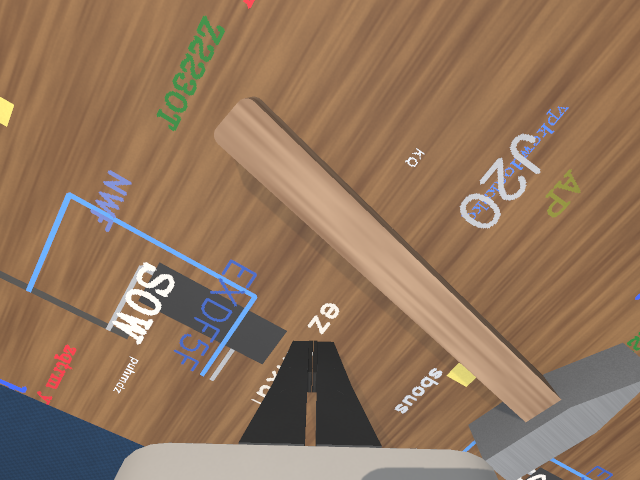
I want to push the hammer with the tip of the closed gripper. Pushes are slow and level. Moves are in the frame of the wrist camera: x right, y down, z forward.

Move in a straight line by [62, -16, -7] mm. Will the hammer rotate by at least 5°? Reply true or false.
true

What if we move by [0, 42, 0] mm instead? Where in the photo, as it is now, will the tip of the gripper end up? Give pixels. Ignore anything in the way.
[313, 450]
